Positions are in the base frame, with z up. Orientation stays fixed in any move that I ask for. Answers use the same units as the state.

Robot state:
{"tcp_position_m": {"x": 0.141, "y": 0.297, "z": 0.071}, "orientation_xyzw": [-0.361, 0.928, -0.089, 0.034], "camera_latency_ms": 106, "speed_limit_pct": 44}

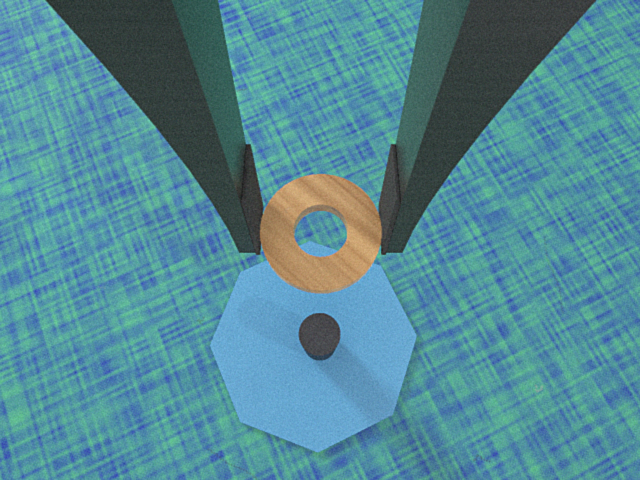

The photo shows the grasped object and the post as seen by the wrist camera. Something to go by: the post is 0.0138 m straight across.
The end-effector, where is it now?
{"x": 0.141, "y": 0.297, "z": 0.071}
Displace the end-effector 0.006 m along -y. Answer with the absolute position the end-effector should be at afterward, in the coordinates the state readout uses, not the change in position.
{"x": 0.141, "y": 0.291, "z": 0.071}
